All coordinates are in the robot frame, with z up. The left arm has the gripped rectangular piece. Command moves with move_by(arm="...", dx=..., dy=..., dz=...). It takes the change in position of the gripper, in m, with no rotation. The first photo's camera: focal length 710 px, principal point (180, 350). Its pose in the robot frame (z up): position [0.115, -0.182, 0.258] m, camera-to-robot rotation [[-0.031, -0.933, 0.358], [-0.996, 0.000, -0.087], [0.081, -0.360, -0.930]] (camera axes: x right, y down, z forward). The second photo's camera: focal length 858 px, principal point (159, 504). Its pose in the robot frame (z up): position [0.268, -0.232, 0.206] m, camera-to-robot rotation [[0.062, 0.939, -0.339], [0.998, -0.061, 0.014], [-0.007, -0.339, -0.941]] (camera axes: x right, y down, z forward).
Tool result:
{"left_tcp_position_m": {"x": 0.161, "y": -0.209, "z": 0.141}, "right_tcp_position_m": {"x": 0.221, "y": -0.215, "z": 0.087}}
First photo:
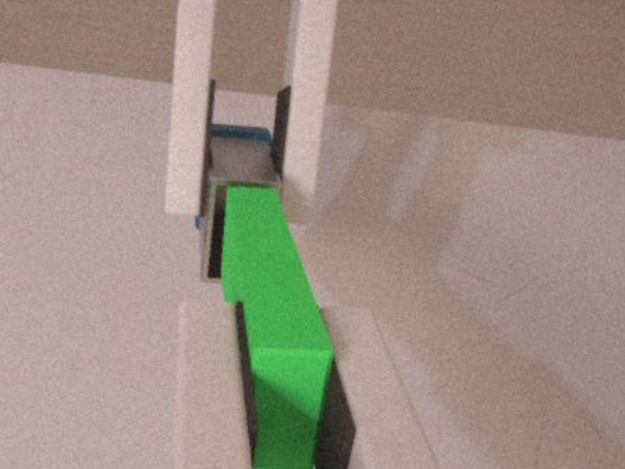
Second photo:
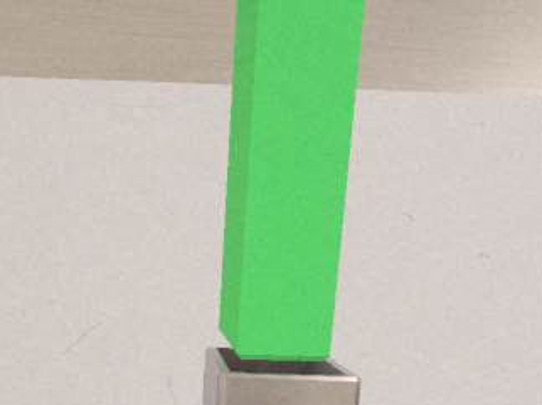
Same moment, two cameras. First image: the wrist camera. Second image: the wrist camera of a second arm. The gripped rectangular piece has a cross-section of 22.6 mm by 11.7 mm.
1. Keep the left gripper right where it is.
move_by(arm="left", dx=0.000, dy=0.000, dz=0.000)
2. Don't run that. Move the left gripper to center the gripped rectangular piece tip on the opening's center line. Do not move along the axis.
move_by(arm="left", dx=-0.001, dy=0.001, dz=-0.002)
